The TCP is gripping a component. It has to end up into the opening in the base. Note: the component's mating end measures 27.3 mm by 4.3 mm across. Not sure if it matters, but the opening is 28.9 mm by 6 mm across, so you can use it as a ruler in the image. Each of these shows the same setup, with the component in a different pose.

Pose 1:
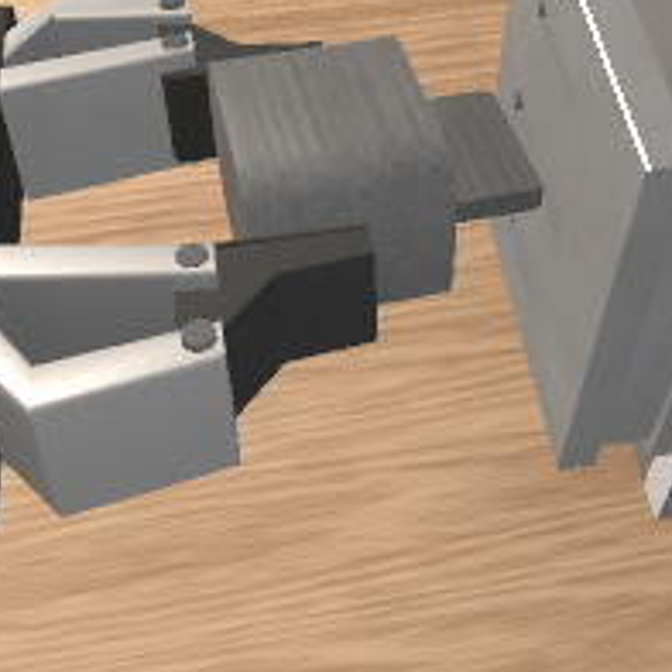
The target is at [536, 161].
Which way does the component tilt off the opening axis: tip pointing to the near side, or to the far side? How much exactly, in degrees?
far side, 4 degrees

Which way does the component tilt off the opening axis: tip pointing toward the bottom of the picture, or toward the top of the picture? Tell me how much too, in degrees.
up, 3 degrees

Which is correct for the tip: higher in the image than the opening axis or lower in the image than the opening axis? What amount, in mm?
higher, 2.9 mm
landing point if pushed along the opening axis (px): [535, 143]
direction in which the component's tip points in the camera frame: [0.97, -0.17, 0.16]
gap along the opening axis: 3.3 mm

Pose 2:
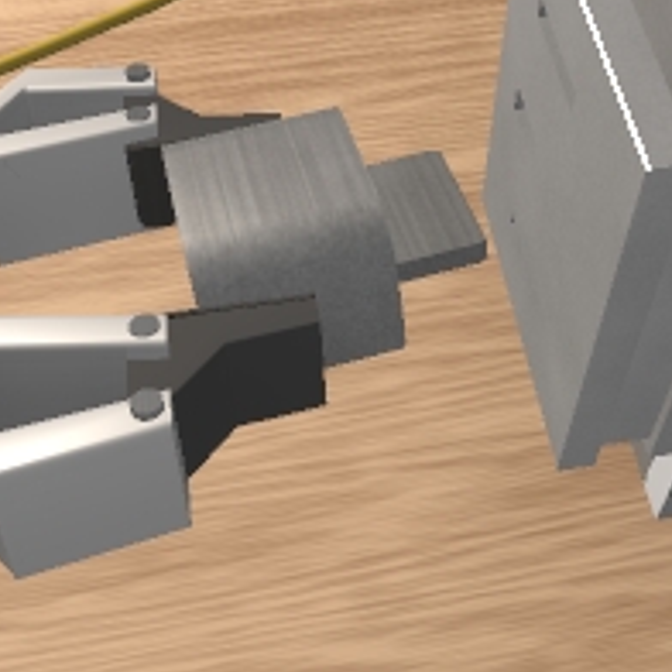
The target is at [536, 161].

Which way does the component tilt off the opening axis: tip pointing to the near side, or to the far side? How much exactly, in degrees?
far side, 1 degree

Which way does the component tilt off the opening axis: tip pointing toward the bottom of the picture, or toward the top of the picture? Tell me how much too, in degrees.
up, 6 degrees

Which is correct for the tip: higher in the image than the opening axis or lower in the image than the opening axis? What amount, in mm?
lower, 5.3 mm
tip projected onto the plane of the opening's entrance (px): [529, 193]
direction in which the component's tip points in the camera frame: [0.96, -0.24, 0.12]
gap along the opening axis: 11.7 mm

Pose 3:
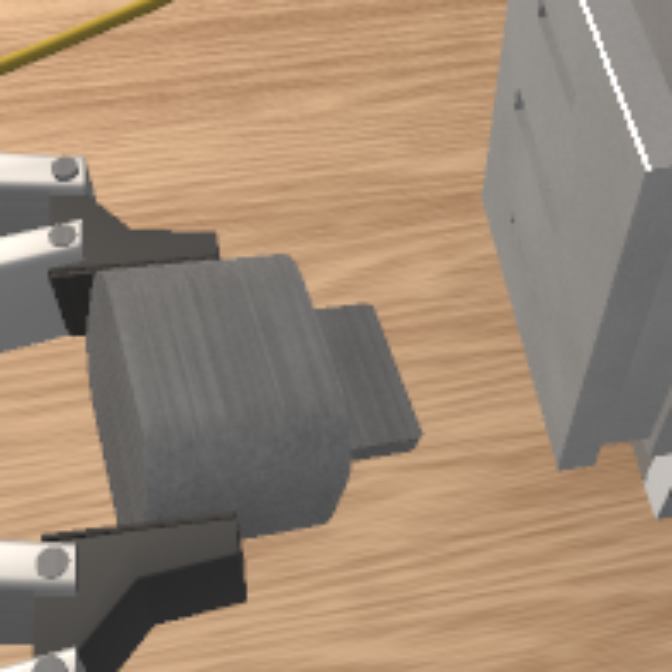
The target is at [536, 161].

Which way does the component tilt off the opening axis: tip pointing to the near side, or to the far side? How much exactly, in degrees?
far side, 17 degrees

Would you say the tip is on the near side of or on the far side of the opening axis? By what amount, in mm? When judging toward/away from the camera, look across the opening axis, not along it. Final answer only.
far side, 7.8 mm

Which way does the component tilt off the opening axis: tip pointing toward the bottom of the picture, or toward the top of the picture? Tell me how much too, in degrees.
down, 1 degree

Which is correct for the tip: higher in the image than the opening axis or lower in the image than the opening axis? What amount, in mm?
lower, 32.2 mm
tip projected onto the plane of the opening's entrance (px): [550, 352]
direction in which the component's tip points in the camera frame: [0.92, -0.08, 0.38]
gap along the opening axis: 27.2 mm

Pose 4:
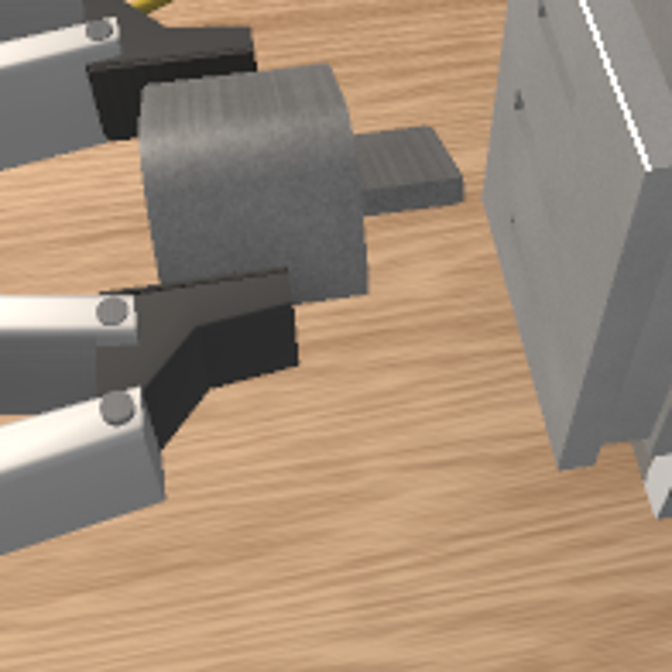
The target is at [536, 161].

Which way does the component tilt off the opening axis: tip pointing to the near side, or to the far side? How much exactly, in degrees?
near side, 1 degree

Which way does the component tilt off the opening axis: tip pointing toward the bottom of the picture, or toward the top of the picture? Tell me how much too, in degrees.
up, 1 degree

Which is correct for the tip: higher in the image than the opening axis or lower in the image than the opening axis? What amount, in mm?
higher, 1.7 mm
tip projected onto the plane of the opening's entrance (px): [537, 150]
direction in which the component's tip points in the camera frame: [0.99, -0.13, 0.09]
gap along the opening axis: 15.0 mm

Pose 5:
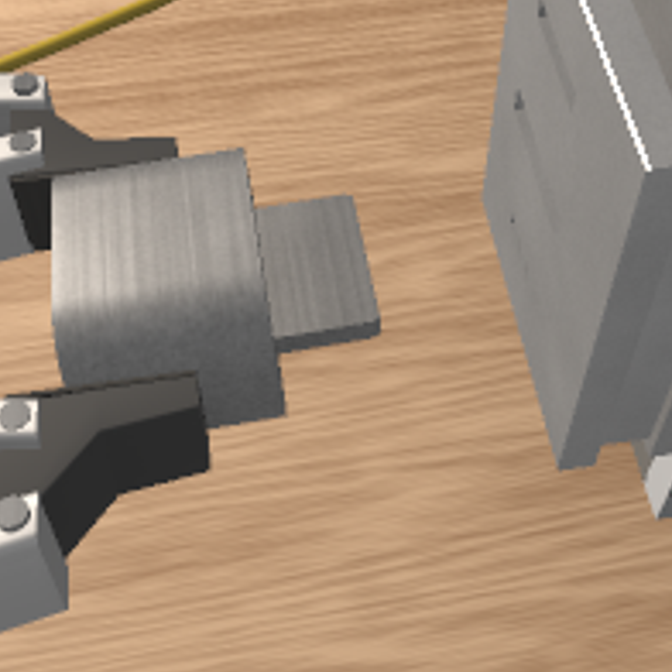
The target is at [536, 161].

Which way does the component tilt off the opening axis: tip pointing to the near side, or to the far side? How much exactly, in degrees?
near side, 2 degrees

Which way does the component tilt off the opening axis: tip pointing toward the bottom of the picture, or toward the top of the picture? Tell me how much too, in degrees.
up, 2 degrees

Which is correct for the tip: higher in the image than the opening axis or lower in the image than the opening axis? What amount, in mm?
lower, 12.9 mm
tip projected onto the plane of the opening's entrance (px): [547, 238]
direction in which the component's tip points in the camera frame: [0.98, -0.16, 0.07]
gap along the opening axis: 30.2 mm

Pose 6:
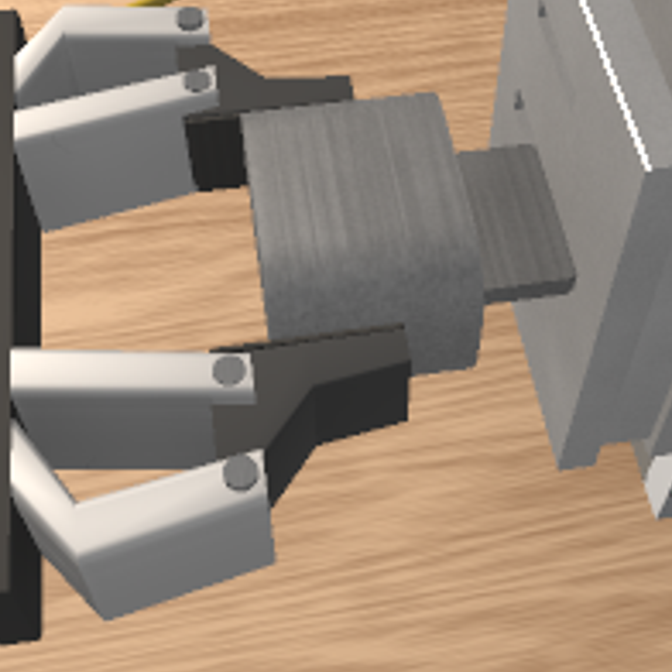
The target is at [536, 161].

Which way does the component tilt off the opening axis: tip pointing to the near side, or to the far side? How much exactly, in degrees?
0 degrees

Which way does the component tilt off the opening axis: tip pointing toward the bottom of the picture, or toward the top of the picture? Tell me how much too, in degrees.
0 degrees

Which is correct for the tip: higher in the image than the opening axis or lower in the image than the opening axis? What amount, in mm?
lower, 9.1 mm
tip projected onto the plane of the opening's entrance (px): [555, 215]
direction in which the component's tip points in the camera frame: [0.99, -0.12, 0.10]
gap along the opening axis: 0.2 mm

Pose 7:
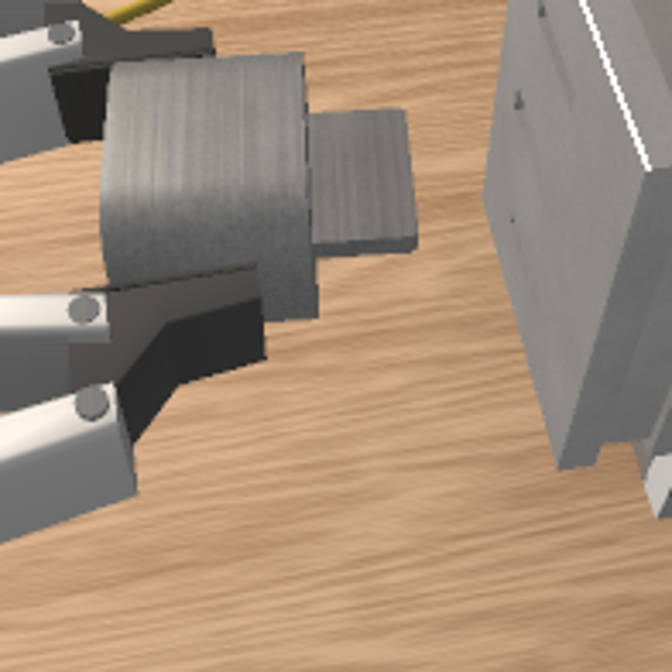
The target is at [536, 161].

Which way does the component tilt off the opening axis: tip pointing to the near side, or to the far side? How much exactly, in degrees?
near side, 5 degrees

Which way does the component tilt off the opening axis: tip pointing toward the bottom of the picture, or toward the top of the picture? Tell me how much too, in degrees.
down, 3 degrees

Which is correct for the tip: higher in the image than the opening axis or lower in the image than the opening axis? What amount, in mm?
lower, 0.1 mm
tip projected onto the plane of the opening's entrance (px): [535, 162]
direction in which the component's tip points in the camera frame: [1.00, -0.06, 0.01]
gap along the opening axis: 20.9 mm

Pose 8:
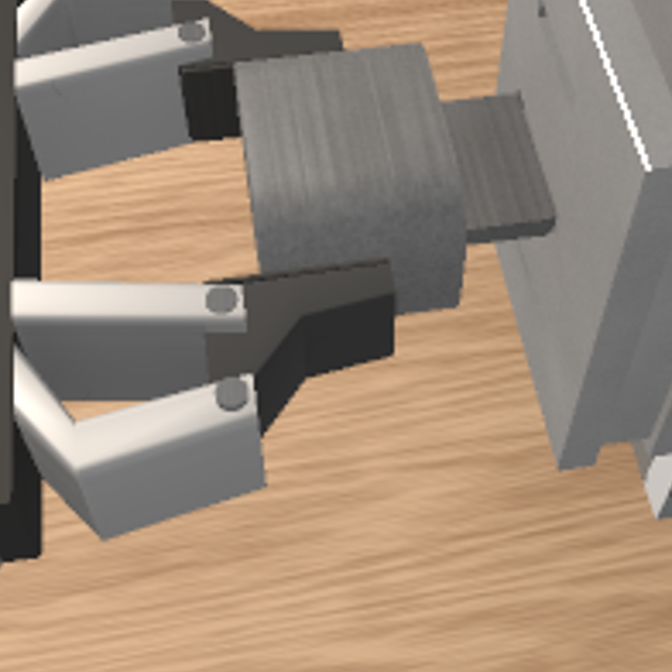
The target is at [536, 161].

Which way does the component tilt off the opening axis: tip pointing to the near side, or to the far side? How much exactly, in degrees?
0 degrees

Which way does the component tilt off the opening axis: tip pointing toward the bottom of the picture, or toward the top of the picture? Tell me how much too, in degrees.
0 degrees

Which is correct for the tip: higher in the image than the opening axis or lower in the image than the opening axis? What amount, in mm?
0.0 mm
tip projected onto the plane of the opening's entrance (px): [536, 161]
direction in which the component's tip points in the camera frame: [0.99, -0.12, 0.10]
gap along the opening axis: 0.1 mm
